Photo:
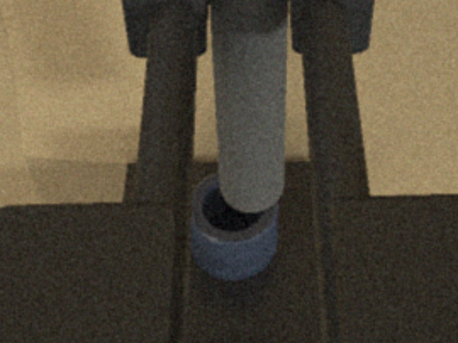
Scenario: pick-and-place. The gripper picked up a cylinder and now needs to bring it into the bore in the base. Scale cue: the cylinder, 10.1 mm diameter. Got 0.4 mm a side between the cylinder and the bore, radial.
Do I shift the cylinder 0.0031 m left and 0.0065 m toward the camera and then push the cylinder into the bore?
Not yet. That move goes the wrong way. Tilt the cylinder's rear end 7° away from the camera, pivoting on its tip. Move the cylinder 0.0031 m left and 0.0065 m away from the camera. Then push it straight in.
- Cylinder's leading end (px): (251, 182)
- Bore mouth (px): (233, 204)
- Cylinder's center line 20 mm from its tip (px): (250, 105)
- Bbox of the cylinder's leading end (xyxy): [219, 154, 283, 212]
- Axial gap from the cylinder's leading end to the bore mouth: 0.0139 m
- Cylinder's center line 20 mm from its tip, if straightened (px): (251, 92)
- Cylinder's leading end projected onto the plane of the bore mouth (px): (251, 236)
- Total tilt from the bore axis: 7°
